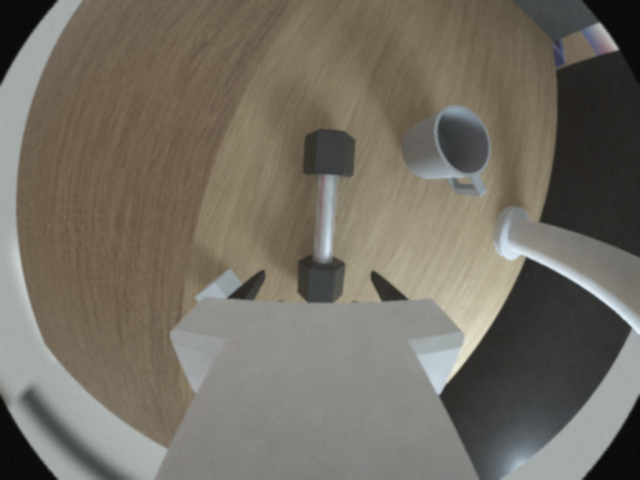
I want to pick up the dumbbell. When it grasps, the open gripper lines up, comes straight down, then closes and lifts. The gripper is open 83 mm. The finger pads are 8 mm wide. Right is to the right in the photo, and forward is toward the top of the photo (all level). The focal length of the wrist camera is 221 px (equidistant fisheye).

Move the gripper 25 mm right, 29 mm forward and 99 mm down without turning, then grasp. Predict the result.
It's held firmly, and lifts cleanly.
